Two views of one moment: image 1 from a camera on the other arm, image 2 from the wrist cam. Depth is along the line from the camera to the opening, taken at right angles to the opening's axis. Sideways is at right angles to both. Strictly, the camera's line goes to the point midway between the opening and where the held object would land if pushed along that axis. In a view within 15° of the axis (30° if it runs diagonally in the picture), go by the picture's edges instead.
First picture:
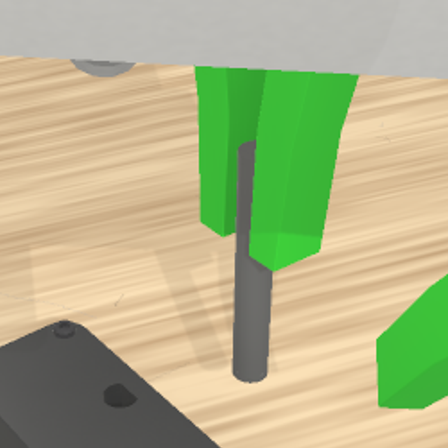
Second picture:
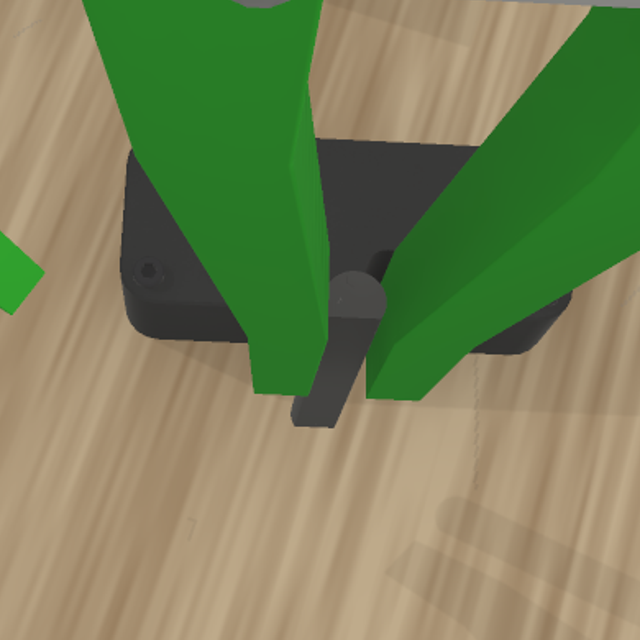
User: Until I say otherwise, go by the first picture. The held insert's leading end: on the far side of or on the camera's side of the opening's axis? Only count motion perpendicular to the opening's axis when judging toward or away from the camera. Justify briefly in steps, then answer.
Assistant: The first picture: tip at (250, 371), opening at (120, 395)
The second picture: tip at (314, 414), opening at (389, 271)
Let g be the gap along the axis, d the offset away from the first picture's camera, and s the offset to the right in the first picture
s ≈ 30.7 mm
In the first picture it looks 3.8 mm out along the axis: 0.75 g + 0.66 d - 0.06 s = 3.8
In the second picture it looks -2.9 mm across the axis (right is positive): 0.96 d - 0.29 s = -2.9
Solving: g = 2.0 mm, d = 6.3 mm
So: far side
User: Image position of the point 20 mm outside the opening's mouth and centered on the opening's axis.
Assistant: (116, 329)
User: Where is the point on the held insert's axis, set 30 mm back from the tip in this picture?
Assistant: (254, 267)
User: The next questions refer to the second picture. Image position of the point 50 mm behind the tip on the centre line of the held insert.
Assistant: (347, 322)
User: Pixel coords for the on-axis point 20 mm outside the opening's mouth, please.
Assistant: (406, 229)
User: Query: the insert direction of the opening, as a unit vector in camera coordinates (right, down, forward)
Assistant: [-0.04, 0.31, 0.95]
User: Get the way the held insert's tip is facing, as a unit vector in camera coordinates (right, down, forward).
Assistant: [-0.04, 0.31, 0.95]
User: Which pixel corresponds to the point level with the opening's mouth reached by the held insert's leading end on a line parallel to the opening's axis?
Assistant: (313, 416)
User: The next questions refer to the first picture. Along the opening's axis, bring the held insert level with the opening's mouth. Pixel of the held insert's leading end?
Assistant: (249, 376)
